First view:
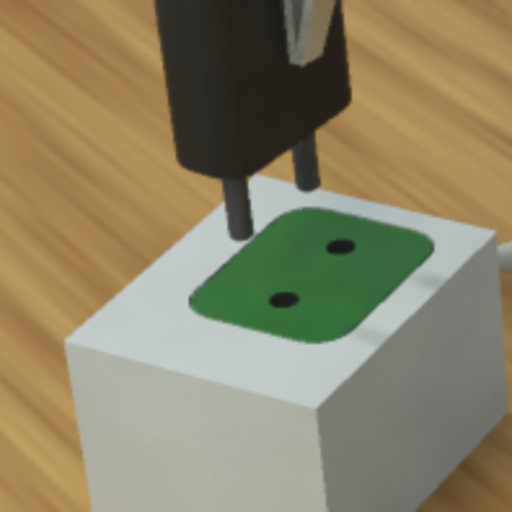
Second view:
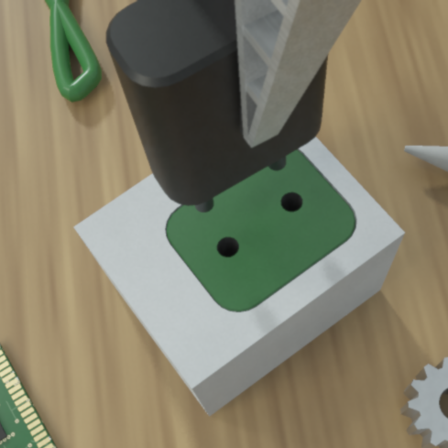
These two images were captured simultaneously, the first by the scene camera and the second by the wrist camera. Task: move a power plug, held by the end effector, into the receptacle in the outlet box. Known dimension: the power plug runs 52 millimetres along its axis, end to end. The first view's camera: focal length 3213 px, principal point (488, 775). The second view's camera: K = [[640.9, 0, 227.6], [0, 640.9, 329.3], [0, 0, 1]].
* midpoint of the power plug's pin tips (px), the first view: (275, 211)
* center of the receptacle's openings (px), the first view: (312, 273)
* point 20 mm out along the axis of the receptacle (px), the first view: (302, 171)
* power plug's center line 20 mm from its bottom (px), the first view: (262, 106)
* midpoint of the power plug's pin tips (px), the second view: (240, 184)
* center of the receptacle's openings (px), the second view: (260, 224)
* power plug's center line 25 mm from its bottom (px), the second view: (232, 114)
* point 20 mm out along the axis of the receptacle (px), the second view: (257, 181)
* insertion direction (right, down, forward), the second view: [0.08, 0.29, 0.95]
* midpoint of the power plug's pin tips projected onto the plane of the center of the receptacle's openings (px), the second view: (243, 207)
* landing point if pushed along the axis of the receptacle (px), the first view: (281, 266)

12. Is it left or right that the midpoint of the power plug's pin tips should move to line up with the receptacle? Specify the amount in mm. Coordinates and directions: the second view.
right, 3.6 mm

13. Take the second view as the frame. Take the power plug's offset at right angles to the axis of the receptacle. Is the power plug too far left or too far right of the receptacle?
left

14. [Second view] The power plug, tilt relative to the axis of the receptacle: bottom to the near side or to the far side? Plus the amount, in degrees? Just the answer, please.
near side, 1 degree

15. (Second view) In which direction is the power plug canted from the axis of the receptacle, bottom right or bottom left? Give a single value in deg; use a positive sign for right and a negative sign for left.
0

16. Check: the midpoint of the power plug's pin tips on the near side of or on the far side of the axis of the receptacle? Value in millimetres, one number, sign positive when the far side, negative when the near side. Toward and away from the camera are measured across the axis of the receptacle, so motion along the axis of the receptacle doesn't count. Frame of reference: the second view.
4.9

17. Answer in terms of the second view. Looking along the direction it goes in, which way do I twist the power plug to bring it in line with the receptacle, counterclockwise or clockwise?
Twist it 5° counterclockwise.

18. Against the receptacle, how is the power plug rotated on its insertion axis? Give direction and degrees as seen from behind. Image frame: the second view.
Clockwise 5°
